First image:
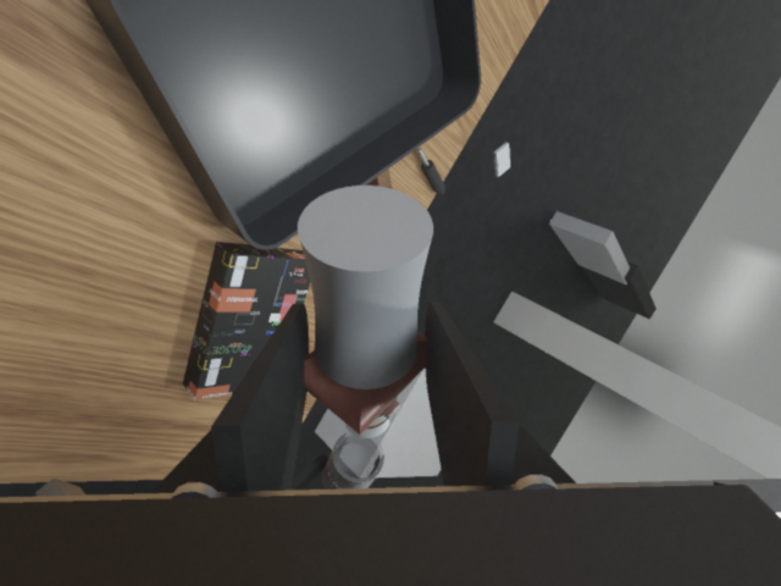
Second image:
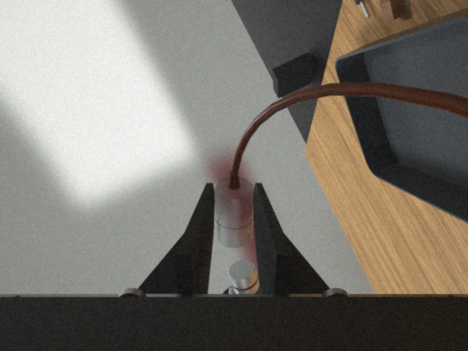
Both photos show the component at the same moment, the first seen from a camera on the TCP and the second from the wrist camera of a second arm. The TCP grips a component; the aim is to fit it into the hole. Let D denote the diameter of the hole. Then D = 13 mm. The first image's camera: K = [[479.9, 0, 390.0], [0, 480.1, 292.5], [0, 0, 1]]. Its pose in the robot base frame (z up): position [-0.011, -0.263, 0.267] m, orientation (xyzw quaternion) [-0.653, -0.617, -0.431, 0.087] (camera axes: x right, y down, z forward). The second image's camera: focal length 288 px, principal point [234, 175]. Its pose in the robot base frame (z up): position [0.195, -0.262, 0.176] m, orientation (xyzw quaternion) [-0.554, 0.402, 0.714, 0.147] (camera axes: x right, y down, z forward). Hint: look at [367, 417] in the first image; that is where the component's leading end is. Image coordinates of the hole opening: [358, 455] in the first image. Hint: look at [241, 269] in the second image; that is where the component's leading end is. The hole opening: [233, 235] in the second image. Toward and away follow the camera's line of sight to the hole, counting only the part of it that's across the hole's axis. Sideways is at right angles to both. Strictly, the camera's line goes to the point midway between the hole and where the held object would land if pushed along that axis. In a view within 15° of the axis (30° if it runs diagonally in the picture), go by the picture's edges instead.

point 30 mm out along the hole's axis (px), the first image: [381, 416]
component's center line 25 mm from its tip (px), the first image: [366, 362]
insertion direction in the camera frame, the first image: [-0.24, 0.59, 0.77]
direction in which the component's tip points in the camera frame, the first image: [-0.03, 0.68, 0.73]
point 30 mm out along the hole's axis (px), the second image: [233, 284]
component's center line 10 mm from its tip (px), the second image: [246, 284]
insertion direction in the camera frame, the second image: [0.00, -0.87, -0.49]
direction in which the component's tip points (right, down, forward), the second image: [-0.22, -0.88, -0.43]
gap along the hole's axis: 21.4 mm
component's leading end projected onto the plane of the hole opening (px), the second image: [242, 233]
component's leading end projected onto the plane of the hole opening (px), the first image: [352, 444]
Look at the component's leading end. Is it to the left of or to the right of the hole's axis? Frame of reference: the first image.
left
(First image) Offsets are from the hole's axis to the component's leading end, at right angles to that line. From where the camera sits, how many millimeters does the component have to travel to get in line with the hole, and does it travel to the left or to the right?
3.1 mm, to the right
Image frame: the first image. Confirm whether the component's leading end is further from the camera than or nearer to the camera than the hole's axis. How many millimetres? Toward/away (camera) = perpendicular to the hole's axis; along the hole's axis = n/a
1.9 mm further
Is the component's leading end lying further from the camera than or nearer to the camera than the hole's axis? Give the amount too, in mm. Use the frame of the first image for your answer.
1.9 mm further
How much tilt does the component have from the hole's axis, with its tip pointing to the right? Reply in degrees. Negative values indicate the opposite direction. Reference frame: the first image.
+13
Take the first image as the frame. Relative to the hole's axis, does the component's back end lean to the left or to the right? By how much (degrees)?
13° left
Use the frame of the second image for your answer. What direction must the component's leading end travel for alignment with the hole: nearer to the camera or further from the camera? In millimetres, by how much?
1.1 mm nearer
